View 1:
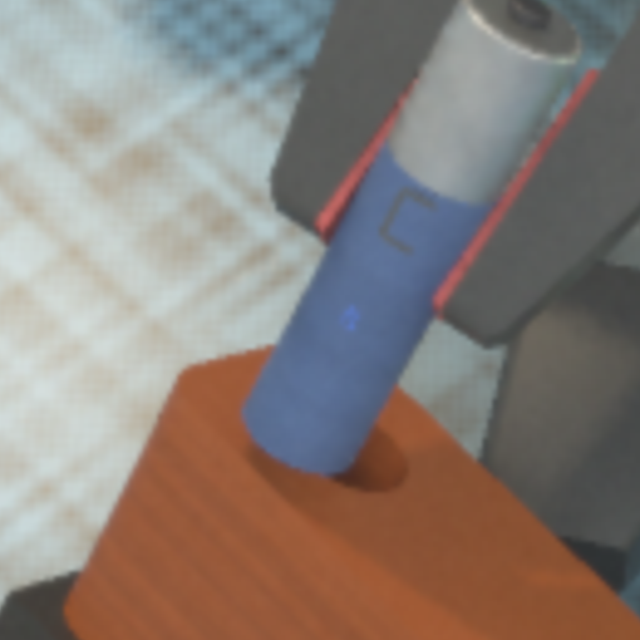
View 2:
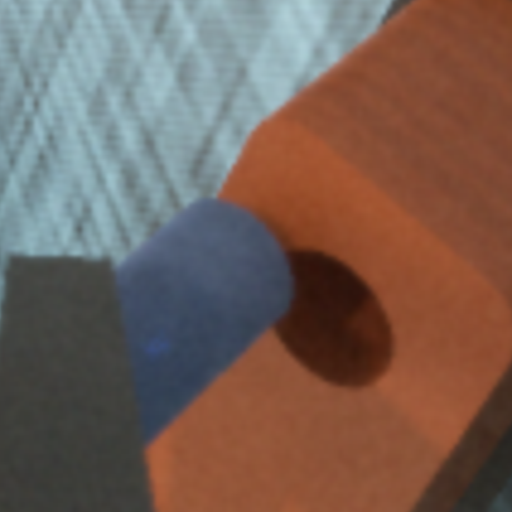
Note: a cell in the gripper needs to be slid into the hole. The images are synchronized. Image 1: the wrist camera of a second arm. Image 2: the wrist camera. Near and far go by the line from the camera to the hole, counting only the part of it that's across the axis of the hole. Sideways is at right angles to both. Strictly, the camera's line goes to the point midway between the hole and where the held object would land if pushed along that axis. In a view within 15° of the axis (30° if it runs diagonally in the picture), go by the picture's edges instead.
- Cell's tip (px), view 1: (296, 436)
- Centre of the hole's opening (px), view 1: (348, 448)
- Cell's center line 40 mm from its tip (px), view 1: (503, 58)
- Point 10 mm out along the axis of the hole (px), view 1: (394, 361)
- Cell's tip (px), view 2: (234, 259)
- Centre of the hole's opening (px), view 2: (326, 318)
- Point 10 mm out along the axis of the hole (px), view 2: (253, 387)
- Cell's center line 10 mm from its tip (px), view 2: (159, 327)
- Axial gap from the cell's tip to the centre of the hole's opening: 2.6 mm
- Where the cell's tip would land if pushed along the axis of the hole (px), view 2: (253, 243)
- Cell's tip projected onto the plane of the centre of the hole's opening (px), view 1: (285, 458)
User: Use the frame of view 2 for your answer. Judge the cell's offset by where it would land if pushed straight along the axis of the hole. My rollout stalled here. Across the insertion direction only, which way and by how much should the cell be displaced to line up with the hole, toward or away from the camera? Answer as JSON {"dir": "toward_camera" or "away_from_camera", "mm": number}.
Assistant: {"dir": "toward_camera", "mm": 0.8}
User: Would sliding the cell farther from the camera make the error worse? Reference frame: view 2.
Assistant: Yes
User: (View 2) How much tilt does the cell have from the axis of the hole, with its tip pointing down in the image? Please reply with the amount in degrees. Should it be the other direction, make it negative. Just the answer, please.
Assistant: -1
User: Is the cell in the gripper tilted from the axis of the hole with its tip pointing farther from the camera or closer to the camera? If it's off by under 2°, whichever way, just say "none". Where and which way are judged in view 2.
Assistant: none
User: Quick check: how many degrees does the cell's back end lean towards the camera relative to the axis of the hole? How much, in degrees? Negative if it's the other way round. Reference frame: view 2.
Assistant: 0
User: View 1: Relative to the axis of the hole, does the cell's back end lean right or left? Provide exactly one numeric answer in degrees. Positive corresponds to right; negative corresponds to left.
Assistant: 1
